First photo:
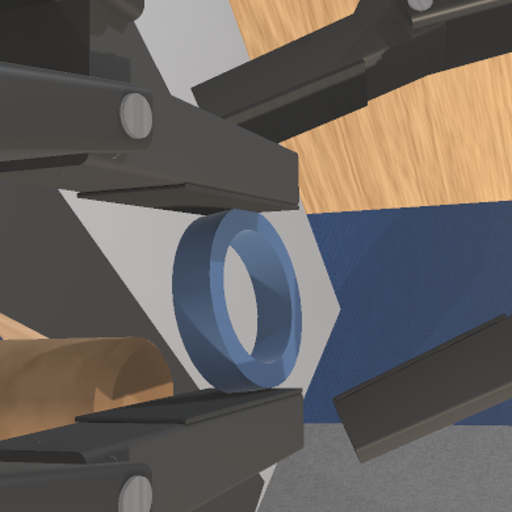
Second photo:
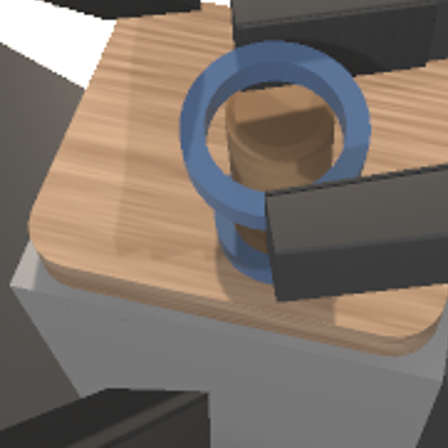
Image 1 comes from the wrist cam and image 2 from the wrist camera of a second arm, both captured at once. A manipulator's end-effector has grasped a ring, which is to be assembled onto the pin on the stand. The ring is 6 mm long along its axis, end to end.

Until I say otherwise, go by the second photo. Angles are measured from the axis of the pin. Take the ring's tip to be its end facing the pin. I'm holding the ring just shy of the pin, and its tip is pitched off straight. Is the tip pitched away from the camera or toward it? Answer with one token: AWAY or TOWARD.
AWAY

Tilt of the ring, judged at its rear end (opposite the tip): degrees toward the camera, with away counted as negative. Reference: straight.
9°

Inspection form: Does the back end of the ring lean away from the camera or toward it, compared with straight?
The back end leans 9° toward the camera.

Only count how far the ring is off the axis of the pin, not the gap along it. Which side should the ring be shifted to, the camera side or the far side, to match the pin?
The far side, 13.7 mm.

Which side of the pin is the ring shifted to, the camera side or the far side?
The camera side, 13.7 mm.

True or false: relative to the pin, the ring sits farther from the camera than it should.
False

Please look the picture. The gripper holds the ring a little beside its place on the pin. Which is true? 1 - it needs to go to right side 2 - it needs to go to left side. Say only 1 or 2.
1
